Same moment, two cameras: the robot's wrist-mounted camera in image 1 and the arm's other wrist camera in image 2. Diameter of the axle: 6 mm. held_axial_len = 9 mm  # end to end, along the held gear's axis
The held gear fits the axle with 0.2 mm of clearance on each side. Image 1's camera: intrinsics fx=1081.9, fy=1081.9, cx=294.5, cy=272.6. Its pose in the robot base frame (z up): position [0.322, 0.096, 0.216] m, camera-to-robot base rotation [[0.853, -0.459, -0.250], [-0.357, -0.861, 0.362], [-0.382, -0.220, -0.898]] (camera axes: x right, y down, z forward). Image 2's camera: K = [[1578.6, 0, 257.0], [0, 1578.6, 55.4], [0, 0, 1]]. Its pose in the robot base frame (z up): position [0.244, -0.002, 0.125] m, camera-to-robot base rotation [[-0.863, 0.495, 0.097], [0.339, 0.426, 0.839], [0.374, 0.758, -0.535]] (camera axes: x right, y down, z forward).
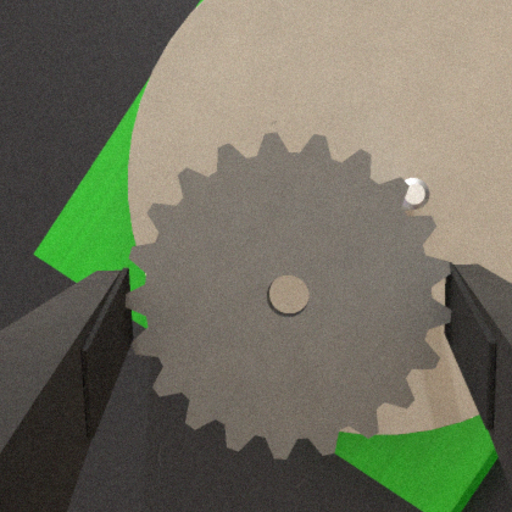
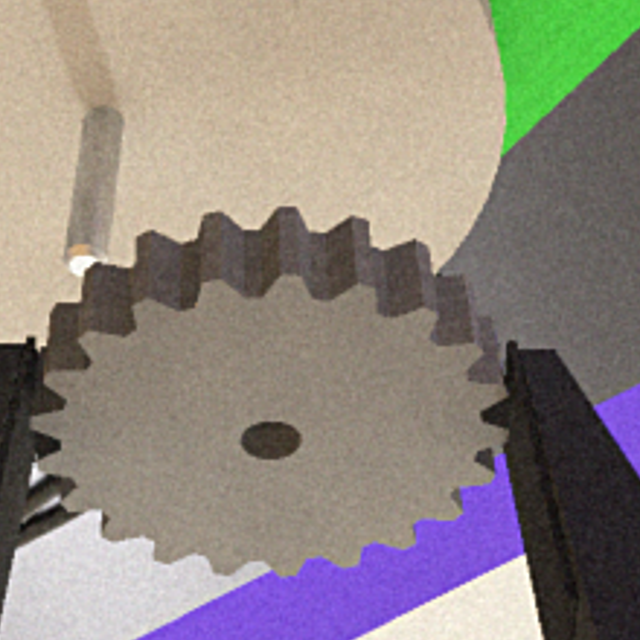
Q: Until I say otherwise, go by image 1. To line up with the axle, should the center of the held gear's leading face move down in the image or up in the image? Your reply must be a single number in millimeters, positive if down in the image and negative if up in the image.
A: -17
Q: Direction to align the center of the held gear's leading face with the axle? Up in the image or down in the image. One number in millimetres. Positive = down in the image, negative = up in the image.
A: -17
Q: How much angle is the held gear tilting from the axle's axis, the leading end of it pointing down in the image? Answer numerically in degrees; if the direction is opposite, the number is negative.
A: 1
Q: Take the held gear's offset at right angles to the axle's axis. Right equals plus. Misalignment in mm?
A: -24 mm
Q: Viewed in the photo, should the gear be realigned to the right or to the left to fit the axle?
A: Right
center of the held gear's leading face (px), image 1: (289, 293)
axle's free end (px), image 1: (414, 193)
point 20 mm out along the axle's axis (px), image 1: (428, 190)
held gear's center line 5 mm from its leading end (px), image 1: (288, 295)
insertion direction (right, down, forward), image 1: [-0.01, -0.04, 1.00]
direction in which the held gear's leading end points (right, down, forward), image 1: [0.02, -0.03, 1.00]
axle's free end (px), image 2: (84, 266)
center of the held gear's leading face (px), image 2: (268, 371)
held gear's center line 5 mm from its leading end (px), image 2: (269, 408)
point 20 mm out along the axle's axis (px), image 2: (69, 385)
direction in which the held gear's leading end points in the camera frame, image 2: [-0.02, -0.63, 0.78]
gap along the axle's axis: 32 mm
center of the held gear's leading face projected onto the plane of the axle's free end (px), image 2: (269, 174)
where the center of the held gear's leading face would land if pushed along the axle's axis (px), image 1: (289, 283)
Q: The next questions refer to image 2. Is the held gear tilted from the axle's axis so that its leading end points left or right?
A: left
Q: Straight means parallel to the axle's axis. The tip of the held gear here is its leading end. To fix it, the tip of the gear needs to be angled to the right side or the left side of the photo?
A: It needs to be angled to the right side.
